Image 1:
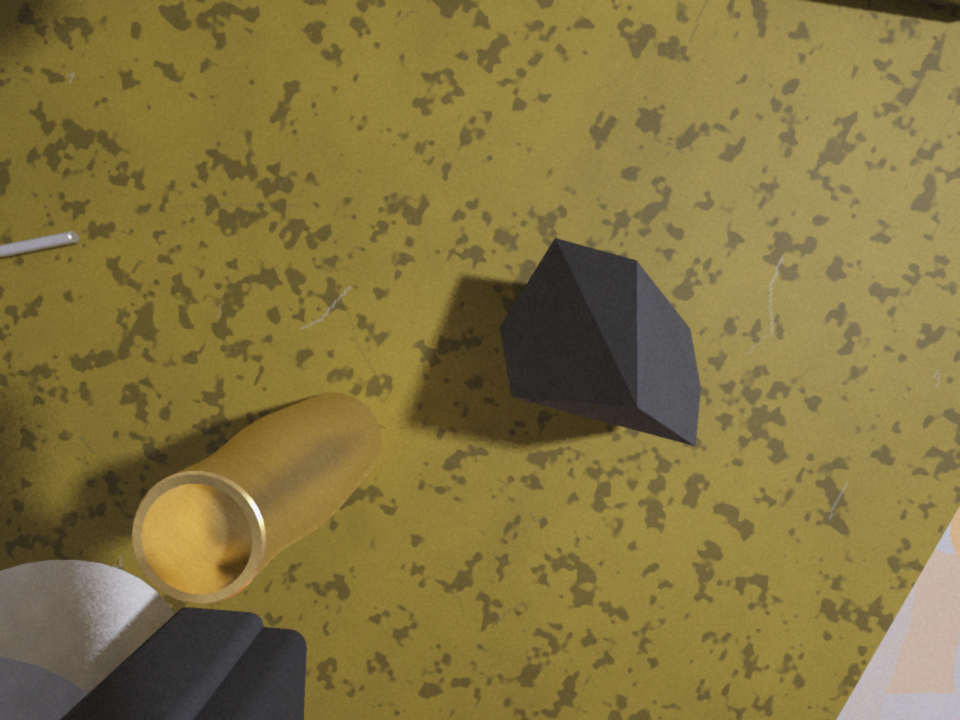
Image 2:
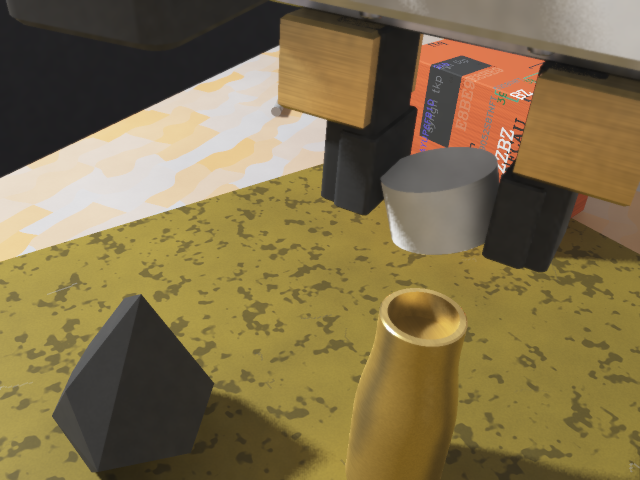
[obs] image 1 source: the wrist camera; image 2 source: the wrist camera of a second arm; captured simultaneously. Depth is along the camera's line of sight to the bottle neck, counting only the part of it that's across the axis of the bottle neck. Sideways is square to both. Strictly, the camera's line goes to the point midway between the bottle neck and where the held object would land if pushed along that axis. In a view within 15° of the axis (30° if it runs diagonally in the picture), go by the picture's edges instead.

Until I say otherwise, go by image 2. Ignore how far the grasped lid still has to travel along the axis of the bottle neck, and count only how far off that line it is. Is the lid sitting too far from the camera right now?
Yes

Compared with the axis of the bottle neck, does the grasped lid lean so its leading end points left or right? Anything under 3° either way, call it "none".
Right

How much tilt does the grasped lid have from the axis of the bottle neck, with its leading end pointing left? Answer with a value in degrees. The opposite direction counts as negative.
-17.2

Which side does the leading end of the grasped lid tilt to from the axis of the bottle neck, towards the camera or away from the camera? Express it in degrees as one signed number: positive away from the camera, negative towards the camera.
-3.7

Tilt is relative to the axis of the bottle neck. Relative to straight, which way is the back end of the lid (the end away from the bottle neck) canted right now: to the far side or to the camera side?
Far side

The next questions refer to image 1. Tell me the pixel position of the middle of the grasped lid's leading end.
(51, 674)

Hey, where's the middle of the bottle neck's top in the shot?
(196, 539)

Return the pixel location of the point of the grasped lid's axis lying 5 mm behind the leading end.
(22, 708)

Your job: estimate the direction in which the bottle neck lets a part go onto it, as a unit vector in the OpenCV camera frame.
[0.03, -0.05, 1.00]

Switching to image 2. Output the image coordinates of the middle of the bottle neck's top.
(423, 314)

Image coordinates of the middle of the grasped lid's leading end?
(446, 228)

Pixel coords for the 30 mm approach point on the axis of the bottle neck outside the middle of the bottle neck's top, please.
(442, 221)

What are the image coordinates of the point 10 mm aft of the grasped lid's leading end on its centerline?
(441, 192)

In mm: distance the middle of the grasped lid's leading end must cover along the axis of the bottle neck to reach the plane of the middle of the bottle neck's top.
26 mm

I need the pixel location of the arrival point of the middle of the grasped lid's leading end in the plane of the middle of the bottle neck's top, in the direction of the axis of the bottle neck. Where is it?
(430, 306)

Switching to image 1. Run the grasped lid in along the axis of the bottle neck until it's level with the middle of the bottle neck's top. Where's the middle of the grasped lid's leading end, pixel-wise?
(194, 561)
